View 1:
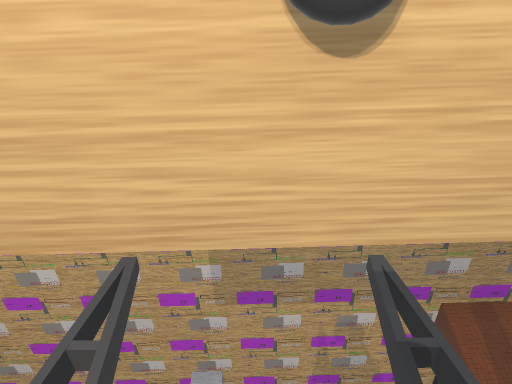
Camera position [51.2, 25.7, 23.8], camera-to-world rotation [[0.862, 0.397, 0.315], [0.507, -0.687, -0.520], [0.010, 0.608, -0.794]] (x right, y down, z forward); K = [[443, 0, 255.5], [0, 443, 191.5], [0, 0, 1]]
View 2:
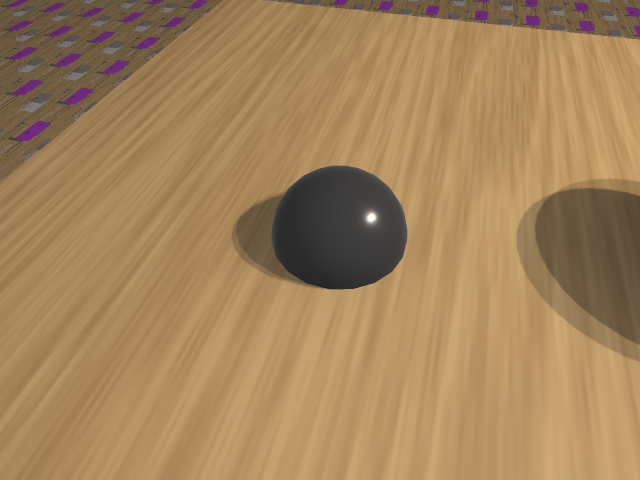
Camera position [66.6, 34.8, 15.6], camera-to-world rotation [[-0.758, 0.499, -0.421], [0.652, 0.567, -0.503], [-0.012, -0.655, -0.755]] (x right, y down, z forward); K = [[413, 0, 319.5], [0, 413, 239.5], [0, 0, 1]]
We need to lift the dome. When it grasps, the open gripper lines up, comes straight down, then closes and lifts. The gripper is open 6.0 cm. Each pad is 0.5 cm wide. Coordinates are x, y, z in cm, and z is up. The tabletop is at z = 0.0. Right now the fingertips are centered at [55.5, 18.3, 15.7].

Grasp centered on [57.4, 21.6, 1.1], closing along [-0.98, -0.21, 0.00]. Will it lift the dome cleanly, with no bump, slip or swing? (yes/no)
no
